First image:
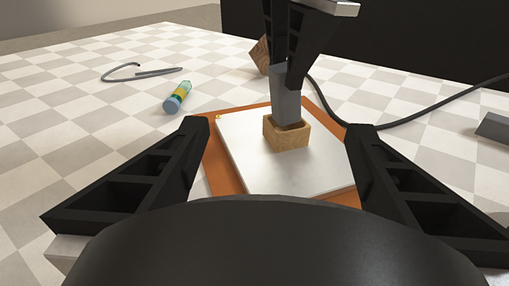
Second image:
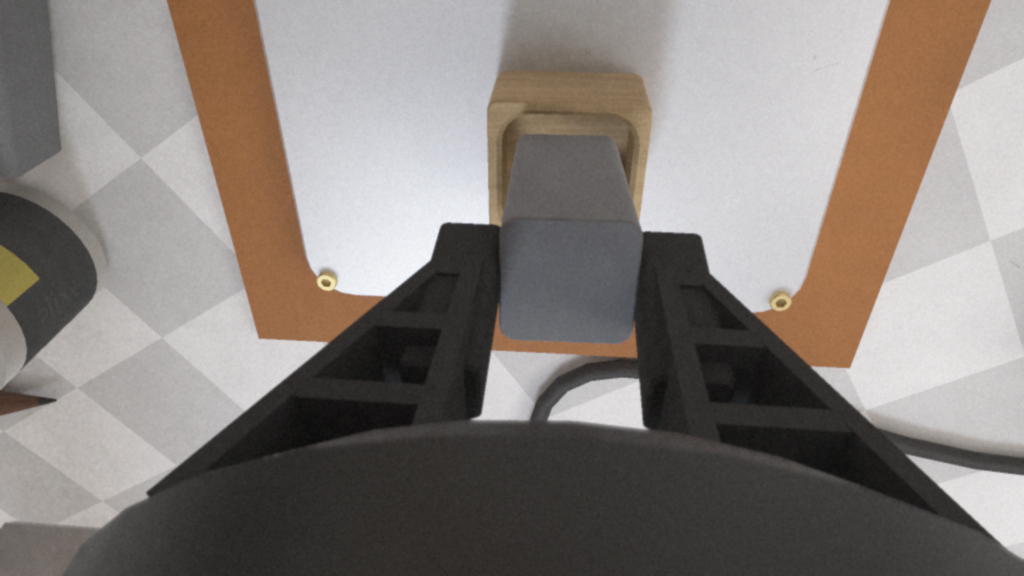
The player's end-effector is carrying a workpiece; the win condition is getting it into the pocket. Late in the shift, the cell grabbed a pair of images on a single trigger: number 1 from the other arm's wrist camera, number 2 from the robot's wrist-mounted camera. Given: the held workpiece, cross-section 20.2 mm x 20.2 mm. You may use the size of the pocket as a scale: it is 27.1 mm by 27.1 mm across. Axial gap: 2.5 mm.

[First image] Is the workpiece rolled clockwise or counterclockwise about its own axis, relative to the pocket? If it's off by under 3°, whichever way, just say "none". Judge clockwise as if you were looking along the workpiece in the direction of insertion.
none

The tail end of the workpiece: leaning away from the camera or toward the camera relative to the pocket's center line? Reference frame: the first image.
toward

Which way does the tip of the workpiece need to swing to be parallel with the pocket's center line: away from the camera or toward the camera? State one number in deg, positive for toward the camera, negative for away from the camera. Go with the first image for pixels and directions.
3

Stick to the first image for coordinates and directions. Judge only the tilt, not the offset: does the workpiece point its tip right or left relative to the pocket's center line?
right

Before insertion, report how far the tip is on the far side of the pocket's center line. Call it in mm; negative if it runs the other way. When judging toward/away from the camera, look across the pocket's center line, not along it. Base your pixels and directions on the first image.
-0.4

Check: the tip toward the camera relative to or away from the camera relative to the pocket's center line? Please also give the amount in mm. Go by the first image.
toward, 0.4 mm

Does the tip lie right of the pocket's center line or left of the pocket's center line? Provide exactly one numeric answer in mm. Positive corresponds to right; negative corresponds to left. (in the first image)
-0.2

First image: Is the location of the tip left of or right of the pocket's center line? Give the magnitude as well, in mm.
left, 0.2 mm
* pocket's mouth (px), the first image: x=286, y=120
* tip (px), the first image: x=286, y=118
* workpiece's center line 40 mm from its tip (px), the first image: x=284, y=75
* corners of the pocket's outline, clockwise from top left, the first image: x=266, y=115, x=292, y=110, x=307, y=125, x=278, y=131
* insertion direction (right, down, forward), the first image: [-0.01, 0.80, 0.60]
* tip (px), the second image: x=564, y=182
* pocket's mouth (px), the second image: x=565, y=179
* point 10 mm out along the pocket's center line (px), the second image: x=565, y=200
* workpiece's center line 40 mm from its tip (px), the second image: x=567, y=266
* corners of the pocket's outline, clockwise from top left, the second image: x=501, y=114, x=637, y=118, x=624, y=237, x=501, y=232
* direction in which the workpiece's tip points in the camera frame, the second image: [0.06, -0.46, 0.89]
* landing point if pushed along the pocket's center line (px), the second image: x=564, y=177
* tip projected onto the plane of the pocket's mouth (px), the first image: x=286, y=120
